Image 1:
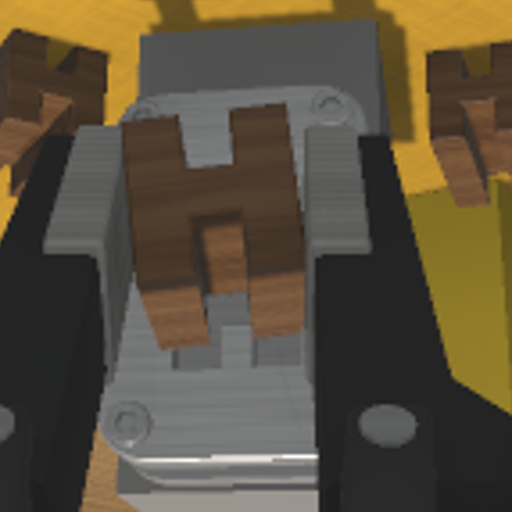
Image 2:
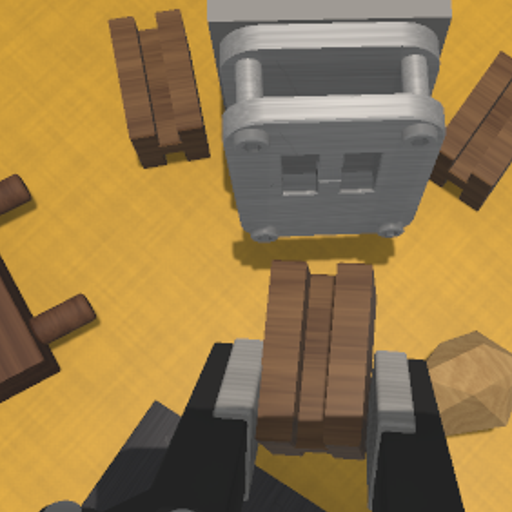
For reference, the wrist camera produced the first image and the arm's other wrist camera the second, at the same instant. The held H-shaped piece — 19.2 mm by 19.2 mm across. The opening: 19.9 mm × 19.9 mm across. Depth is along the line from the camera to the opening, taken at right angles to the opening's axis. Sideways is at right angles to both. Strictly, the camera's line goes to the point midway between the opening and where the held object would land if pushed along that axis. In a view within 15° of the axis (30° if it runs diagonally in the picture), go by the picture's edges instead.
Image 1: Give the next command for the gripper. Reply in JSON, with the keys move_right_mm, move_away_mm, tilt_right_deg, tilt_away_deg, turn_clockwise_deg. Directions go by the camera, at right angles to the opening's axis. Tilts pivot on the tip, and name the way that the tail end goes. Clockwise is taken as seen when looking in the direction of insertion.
{"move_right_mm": -0.3, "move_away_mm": 4.0, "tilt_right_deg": -5, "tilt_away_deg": 7, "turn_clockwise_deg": 7}
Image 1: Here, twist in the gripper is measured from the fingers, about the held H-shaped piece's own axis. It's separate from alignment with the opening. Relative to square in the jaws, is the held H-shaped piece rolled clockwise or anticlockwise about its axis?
anticlockwise
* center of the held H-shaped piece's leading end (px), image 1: (224, 274)
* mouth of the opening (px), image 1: (237, 303)
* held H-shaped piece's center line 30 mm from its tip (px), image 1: (214, 202)
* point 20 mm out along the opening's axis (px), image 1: (213, 259)
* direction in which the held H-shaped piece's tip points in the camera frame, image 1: [0.00, 0.35, 0.94]
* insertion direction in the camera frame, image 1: [0.14, 0.40, 0.91]
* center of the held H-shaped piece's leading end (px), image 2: (327, 278)
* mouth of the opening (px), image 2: (330, 175)
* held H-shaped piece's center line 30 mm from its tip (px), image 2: (314, 427)
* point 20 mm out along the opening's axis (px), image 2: (336, 267)
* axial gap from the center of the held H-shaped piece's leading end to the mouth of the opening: 23.2 mm
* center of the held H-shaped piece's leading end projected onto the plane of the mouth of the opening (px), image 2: (320, 168)
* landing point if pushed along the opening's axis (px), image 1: (250, 324)
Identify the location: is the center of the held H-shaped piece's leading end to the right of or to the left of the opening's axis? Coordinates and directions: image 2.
left
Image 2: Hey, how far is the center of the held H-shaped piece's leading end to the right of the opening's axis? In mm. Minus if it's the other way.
-1.9
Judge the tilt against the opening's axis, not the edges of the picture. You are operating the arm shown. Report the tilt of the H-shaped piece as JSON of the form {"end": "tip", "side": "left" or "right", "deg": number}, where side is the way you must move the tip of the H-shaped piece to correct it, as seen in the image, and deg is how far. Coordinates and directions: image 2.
{"end": "tip", "side": "left", "deg": 8}
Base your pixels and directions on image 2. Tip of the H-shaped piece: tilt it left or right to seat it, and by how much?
Left by 8°
